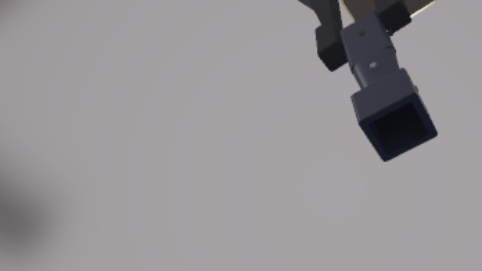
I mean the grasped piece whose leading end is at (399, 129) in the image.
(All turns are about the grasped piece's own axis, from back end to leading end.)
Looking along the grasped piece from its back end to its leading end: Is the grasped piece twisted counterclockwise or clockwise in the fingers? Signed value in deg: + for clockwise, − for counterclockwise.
-5
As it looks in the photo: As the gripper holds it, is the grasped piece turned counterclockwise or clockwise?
clockwise
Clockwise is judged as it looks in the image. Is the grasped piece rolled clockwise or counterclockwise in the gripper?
clockwise
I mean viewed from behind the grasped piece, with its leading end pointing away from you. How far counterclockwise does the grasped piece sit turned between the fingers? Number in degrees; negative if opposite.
5
